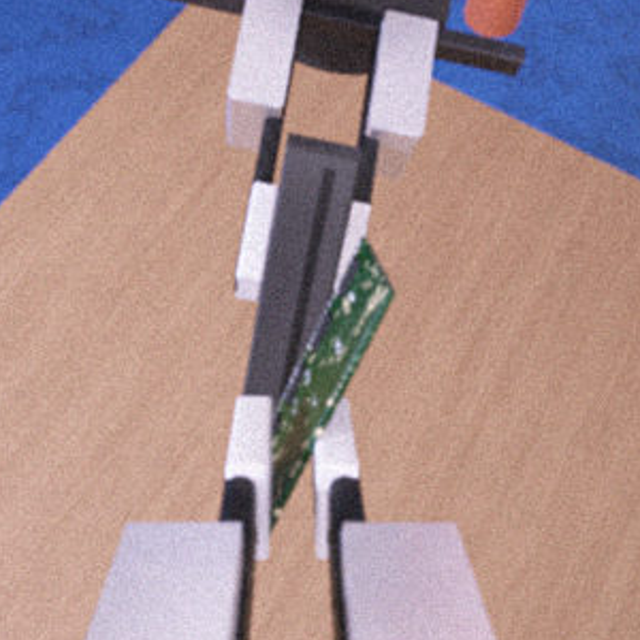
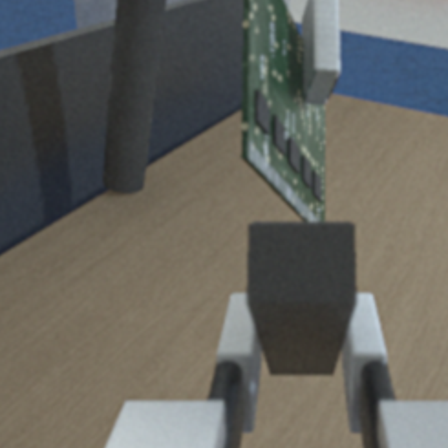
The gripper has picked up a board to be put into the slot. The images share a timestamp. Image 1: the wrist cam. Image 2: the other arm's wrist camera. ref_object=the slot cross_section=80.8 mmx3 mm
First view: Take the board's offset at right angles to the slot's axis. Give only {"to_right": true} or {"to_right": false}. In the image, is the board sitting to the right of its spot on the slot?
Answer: {"to_right": false}

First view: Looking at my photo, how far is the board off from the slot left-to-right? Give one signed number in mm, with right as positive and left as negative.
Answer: -0.8 mm

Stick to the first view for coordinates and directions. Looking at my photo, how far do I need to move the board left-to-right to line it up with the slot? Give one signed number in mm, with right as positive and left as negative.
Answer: +0.8 mm

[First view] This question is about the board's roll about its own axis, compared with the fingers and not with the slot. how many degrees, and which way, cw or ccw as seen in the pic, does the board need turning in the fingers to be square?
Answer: 24.6° ccw

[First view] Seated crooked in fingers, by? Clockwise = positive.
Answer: +24.6°

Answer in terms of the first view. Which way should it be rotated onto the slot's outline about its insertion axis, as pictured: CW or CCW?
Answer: CCW

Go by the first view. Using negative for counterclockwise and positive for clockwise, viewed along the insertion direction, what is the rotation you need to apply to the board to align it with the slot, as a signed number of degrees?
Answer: -14.3°

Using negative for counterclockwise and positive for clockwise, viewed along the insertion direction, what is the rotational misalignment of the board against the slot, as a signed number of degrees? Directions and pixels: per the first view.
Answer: +14.3°

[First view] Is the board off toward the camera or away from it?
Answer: away

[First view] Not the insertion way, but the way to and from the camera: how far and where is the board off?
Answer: 8.1 mm too far from the camera

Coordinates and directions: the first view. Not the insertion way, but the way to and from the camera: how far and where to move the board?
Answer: 8.1 mm closer to the camera

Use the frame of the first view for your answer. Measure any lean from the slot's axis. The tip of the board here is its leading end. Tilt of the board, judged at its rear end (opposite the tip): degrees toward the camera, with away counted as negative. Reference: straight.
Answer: 6.5°

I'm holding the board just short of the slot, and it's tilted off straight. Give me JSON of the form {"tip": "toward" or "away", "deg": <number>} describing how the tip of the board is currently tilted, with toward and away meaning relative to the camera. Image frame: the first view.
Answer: {"tip": "away", "deg": 6.5}
